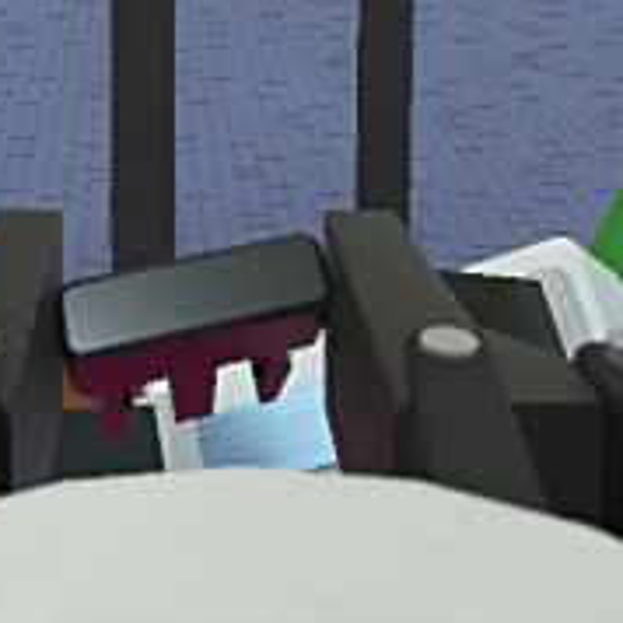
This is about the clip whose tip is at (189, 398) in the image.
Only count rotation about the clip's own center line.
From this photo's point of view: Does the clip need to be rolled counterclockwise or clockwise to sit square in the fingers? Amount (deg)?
Clockwise, 11.9 degrees
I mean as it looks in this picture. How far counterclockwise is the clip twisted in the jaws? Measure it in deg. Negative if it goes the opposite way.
11.9
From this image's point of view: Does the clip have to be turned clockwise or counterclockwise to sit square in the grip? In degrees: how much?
Clockwise, 11.9 degrees
